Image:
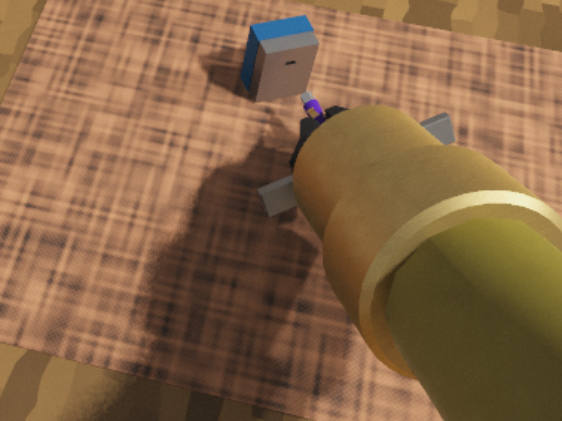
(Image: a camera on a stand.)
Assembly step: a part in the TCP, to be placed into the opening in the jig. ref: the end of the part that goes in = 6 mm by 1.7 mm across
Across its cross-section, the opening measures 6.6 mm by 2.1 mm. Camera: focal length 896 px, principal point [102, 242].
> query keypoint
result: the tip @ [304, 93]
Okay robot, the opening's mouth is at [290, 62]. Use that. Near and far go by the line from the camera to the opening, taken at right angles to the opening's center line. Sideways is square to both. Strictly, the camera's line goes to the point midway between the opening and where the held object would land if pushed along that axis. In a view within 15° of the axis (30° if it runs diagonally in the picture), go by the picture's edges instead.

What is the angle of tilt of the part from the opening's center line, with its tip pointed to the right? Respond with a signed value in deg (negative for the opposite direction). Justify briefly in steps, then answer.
Tip at [304, 93]
10 mm back along its center line: [312, 108]
If it were straight, that would be at [312, 108]
The difference has a component of 0.2 px to the right
At about 2.13 px/mm, that's 0.2 / 2.13 = 0.1 mm
Its rear end leans asin(0.1 / 10) = 1° that way, so its tip points to the left
=> -1

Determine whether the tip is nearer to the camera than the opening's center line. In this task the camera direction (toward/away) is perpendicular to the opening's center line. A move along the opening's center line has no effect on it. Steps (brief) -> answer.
Tip at [304, 93], opening at [290, 62]
Gap along the axis ≈ 17.6 mm
Pushed straight in, it lands at [291, 68]
Its miss has a component of 5.5 px further from the camera
Scale that way ≈ 1.22 px/mm
Offset = 5.5 / 1.22 = 4.5 mm
=> no

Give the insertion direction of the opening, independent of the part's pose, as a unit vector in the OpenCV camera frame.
[-0.26, -0.80, 0.53]

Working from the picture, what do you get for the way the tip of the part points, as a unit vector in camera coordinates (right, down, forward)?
[-0.27, -0.80, 0.53]
